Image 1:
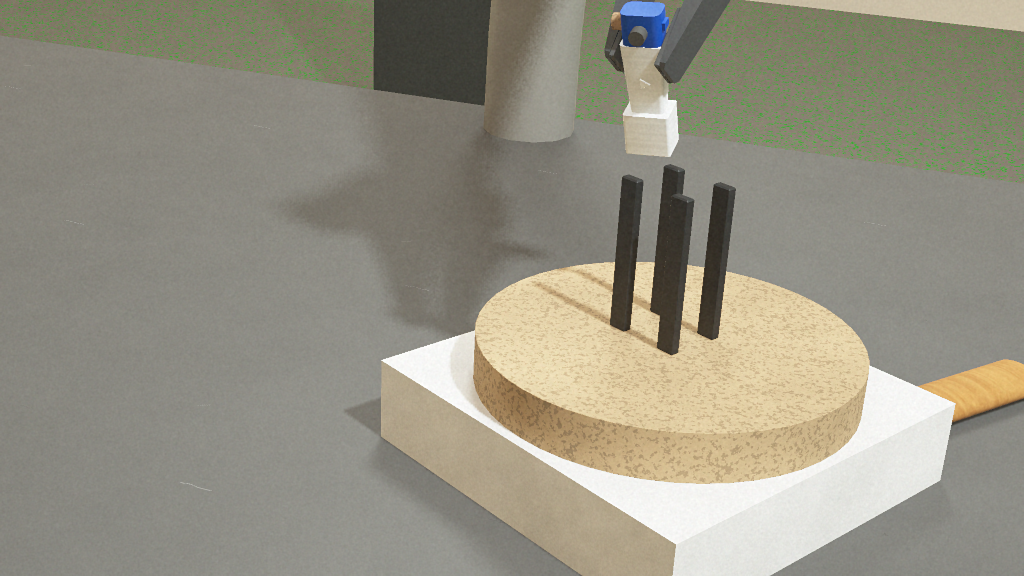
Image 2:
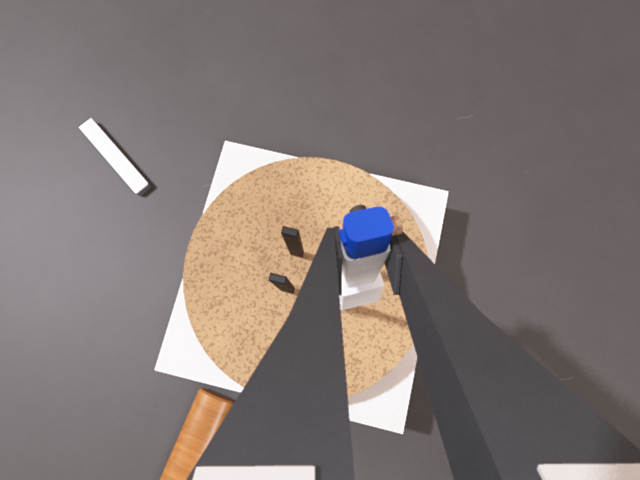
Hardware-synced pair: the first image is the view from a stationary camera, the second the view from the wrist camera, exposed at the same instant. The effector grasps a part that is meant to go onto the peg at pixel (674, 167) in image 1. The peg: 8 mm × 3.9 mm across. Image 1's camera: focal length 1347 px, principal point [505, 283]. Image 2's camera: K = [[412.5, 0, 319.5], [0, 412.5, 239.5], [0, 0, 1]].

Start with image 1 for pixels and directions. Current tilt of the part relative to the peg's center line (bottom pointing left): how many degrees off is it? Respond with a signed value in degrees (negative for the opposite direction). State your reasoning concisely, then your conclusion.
Bottom at [652, 146]
50 mm back along its center line: [643, 28]
If it were straight, that would be at [664, 15]
The difference has a component of 18.7 px left
At about 2.77 px/mm, that's 18.7 / 2.77 = 6.8 mm
Its top leans asin(6.8 / 50) = 8° that way, so its bottom points right
Answer: -8
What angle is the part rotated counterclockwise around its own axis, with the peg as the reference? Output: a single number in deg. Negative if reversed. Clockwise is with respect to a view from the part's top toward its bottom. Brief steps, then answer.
Across its bottom, its midline runs from [630, 144] to [674, 148]
Matched to the peg, that would run from [635, 138] to [669, 153]
So it's rolled about 28° counterclockwise
Answer: 28
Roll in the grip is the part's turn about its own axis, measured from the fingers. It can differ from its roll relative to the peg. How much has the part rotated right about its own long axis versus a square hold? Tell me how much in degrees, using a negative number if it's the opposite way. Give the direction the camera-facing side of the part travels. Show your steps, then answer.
Across its bottom, its midline runs from [630, 144] to [674, 148]
Square in the fingers, that would run from [632, 141] to [672, 151]
So it's rolled about 14° right
Answer: 14
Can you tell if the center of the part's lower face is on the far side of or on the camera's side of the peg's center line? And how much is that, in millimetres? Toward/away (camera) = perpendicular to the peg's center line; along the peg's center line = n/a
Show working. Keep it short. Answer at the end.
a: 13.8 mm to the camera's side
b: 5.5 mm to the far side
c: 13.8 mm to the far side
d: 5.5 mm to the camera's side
Bottom at [652, 146], peg at [674, 167]
Gap along the axis ≈ 5.7 mm
Pushed straight on, it lands at [651, 160]
Its miss has a component of 4.4 px away from the camera
Scale that way ≈ 0.8 px/mm
Offset = 4.4 / 0.8 = 5.5 mm
Answer: b
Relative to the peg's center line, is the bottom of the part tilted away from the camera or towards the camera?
Away
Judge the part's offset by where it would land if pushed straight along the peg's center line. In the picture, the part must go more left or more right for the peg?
More right
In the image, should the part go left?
No
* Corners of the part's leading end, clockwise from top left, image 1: [635, 135], [679, 138], [670, 157], [625, 153]
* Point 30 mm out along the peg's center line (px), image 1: [682, 89]
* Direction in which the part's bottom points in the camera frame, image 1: [0.13, 0.79, 0.60]
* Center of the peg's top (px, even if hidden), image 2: [331, 291]
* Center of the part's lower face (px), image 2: [355, 291]
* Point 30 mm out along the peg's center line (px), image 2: [333, 285]
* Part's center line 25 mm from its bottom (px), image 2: [360, 267]
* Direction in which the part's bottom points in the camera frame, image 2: [0.01, 0.48, 0.88]
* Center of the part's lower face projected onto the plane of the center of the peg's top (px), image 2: [354, 292]
